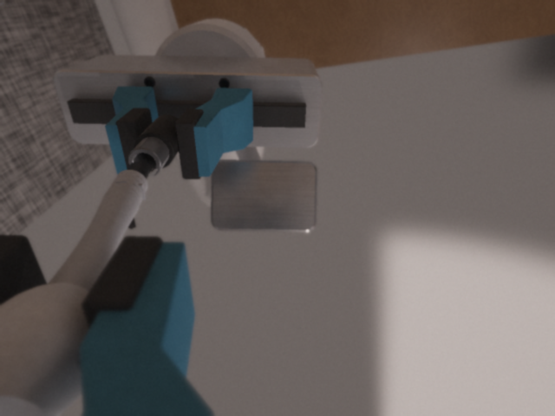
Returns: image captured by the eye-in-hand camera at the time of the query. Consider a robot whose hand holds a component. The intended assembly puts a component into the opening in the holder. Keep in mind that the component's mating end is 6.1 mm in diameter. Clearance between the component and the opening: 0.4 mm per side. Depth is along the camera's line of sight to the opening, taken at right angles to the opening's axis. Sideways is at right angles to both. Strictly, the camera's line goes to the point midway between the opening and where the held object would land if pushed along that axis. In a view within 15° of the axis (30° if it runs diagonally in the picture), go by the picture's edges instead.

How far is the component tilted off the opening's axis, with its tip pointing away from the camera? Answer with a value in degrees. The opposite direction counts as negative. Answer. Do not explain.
4.5
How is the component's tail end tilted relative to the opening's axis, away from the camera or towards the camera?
towards
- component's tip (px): (138, 170)
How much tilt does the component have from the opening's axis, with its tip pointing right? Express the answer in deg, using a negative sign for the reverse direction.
-4.7
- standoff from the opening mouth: 5 mm
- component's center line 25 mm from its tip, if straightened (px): (103, 215)
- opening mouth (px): (144, 163)
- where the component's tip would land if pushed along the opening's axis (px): (144, 163)
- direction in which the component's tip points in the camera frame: [-0.10, -0.52, 0.85]
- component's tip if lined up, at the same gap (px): (138, 170)
